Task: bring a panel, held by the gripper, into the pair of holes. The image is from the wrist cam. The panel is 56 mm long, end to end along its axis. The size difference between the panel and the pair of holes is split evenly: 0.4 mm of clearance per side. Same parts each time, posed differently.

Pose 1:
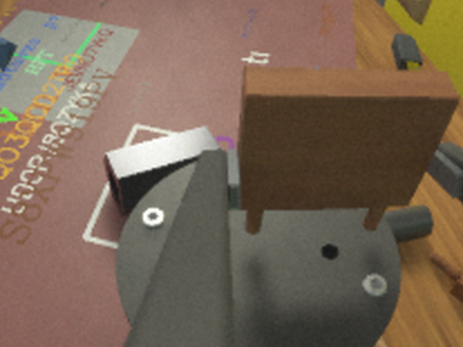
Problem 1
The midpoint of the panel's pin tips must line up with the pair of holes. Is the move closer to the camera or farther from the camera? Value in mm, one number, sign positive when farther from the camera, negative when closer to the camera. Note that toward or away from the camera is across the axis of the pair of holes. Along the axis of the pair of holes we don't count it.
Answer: -10
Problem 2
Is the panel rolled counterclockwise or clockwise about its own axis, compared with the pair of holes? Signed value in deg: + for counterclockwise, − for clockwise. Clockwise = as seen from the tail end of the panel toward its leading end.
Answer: -9
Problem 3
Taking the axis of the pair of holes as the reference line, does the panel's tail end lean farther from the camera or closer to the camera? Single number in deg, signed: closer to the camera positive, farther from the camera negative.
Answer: 2

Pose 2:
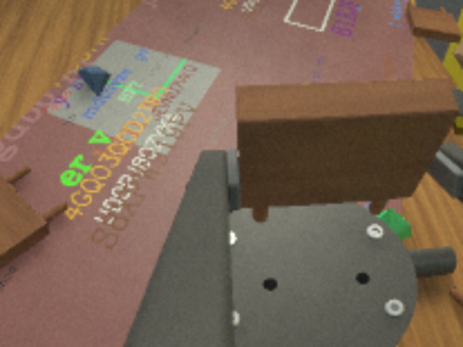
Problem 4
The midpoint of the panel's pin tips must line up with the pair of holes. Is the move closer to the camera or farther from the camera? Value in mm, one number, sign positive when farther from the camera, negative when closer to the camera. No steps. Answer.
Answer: 4
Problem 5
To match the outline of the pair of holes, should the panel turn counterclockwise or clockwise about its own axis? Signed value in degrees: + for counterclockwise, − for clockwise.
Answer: 0
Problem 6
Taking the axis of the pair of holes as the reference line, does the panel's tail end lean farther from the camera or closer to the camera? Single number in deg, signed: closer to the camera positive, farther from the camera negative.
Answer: 14

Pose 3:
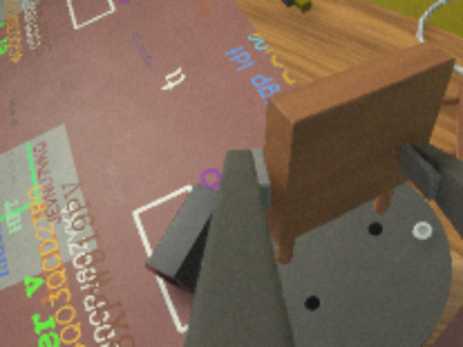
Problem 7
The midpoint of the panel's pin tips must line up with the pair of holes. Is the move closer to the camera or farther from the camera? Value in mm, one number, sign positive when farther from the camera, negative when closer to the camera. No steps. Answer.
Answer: 0
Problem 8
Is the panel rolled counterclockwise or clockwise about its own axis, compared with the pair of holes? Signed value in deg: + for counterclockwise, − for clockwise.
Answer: -15
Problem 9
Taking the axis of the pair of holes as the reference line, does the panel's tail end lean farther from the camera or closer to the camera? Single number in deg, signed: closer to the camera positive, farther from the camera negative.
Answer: -13

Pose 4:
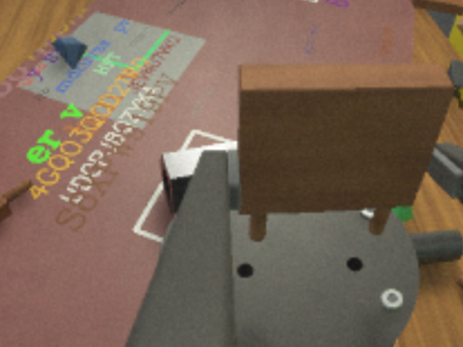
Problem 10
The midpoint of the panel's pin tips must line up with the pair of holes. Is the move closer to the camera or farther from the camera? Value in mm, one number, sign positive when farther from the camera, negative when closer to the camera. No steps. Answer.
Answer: -1
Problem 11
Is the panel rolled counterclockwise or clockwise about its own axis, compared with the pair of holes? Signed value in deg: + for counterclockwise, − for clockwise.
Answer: 0
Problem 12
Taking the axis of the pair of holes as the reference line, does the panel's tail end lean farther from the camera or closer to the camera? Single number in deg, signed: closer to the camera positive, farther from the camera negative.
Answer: -1

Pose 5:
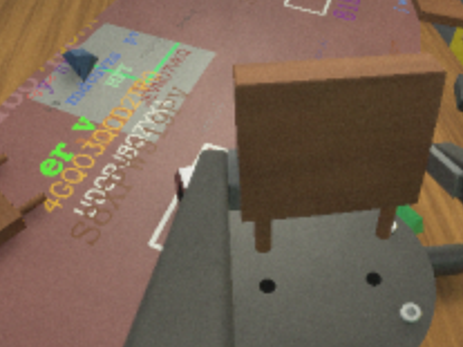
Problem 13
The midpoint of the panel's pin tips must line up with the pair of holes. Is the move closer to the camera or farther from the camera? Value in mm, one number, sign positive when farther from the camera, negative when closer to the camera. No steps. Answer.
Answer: 1
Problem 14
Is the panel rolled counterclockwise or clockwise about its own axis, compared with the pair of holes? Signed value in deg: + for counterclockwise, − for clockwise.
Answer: 2
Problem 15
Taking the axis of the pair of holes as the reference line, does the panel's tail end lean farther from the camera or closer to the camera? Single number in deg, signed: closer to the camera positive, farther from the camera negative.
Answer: -5

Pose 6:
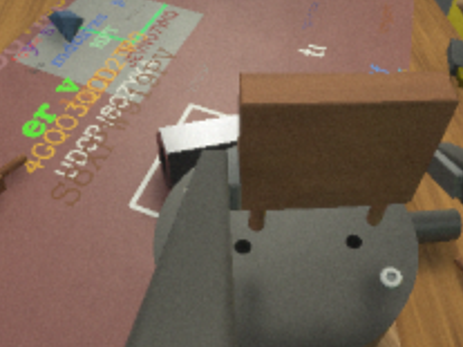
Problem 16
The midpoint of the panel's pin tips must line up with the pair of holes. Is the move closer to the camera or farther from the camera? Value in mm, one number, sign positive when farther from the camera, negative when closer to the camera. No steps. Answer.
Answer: -1
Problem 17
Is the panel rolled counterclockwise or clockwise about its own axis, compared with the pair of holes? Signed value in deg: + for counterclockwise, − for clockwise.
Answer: 0
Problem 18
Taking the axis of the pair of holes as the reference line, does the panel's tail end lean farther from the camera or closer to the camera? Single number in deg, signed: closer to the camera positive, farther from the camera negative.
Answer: 4

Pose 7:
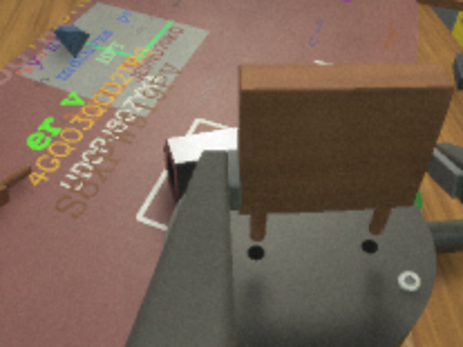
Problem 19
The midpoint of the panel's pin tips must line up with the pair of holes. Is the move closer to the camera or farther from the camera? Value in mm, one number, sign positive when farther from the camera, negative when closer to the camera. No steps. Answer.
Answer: 0
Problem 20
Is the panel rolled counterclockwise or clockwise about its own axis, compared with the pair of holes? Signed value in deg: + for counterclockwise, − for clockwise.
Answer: 0
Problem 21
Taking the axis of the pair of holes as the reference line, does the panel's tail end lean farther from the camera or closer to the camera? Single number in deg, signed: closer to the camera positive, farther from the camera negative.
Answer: 0

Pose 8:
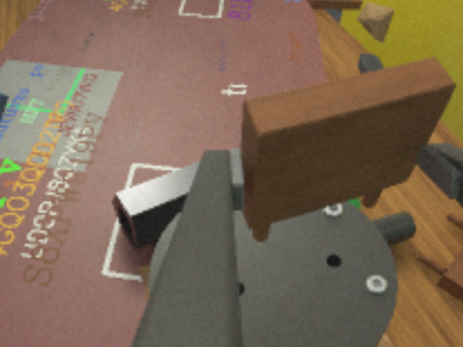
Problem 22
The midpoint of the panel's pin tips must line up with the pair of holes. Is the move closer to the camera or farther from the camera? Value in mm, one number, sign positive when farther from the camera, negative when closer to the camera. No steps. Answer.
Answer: -3
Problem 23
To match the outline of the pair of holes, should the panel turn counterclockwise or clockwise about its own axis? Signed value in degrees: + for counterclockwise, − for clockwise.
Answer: 0
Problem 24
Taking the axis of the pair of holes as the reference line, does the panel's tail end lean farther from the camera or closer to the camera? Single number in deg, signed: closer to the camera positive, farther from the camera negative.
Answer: 10
